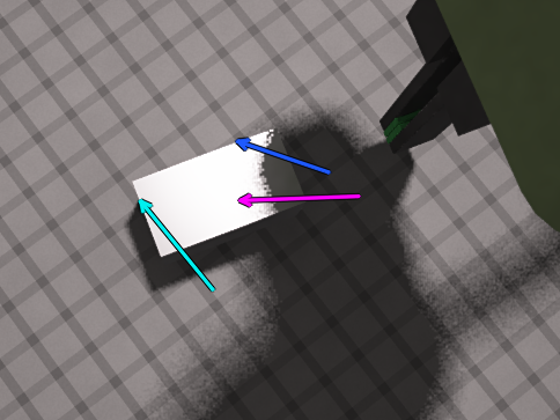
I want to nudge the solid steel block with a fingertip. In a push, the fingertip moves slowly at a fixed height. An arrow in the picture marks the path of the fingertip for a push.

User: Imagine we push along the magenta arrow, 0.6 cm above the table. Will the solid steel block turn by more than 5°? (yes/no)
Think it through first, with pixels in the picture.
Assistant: The push goes from (358, 196) to (240, 200).
In the picture, it goes mostly left.
The center of mass is at (218, 199).
The push's line passes through the center of mass.
Pushing left, through the center of mass, slides it with almost no turn.
Answer: no
